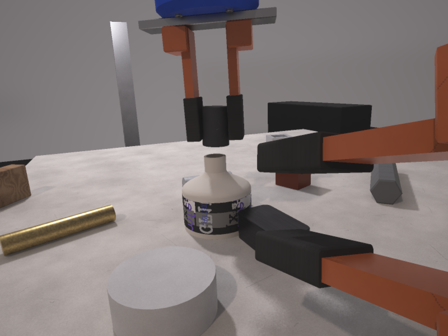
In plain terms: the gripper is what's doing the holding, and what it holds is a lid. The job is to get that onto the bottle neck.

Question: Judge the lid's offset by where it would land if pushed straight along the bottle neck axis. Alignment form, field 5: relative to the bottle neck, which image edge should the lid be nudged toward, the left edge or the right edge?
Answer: Left edge
